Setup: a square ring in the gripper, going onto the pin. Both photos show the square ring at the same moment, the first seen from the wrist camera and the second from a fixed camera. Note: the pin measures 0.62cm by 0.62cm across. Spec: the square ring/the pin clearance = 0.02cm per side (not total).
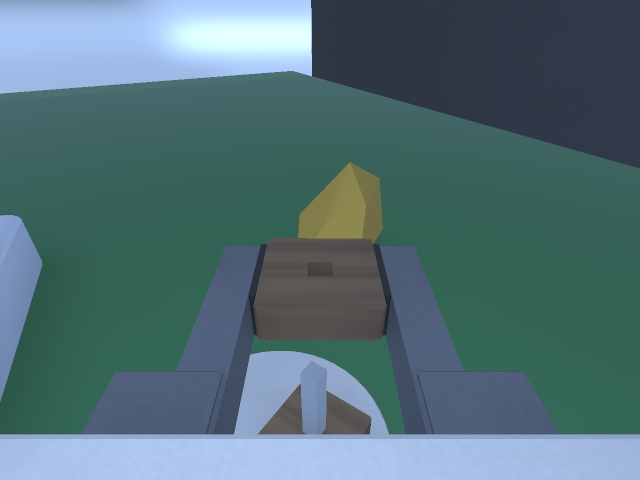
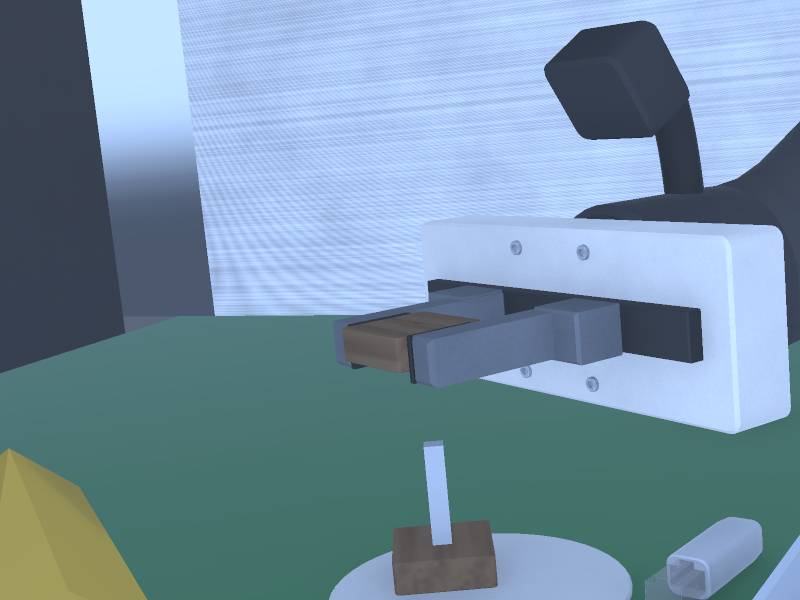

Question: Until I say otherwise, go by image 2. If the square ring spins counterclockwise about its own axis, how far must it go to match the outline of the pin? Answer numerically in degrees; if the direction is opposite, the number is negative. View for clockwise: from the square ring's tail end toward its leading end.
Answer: -34.1
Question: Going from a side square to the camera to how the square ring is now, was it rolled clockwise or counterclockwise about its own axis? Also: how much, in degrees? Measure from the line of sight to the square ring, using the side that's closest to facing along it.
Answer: 33.1° counterclockwise
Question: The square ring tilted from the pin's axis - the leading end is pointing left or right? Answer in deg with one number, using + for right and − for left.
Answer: 0.1
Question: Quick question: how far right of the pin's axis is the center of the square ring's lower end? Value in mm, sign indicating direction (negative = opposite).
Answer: -4
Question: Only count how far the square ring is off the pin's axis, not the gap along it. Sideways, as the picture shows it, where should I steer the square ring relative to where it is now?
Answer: Further right
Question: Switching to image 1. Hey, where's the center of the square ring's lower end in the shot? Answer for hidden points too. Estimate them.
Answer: (319, 298)
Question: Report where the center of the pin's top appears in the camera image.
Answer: (313, 371)
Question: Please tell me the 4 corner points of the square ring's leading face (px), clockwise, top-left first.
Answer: (270, 265), (368, 266), (383, 341), (256, 340)
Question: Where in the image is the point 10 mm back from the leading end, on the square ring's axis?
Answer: (320, 270)
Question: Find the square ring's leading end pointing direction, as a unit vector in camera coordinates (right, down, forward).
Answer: [0.00, 0.85, 0.53]
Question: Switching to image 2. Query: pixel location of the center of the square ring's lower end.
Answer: (413, 357)
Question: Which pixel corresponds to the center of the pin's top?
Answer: (433, 443)
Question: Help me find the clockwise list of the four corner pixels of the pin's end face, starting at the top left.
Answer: (423, 441), (442, 440), (443, 445), (423, 447)
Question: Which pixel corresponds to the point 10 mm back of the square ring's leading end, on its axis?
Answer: (410, 325)
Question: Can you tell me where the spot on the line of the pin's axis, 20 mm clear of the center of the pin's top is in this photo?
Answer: (427, 381)
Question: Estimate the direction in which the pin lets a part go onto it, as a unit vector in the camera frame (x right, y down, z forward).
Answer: [0.09, 0.98, 0.16]
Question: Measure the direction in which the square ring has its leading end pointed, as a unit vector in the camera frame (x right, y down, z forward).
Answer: [0.10, 0.98, 0.15]
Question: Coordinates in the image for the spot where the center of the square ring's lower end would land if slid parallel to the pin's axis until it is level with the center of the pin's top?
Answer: (421, 444)
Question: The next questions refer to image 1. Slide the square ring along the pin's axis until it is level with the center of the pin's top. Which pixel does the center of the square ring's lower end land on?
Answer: (319, 363)
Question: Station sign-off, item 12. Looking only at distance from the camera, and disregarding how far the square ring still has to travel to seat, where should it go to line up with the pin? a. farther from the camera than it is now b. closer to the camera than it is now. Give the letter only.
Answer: b
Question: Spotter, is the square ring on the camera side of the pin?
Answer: No
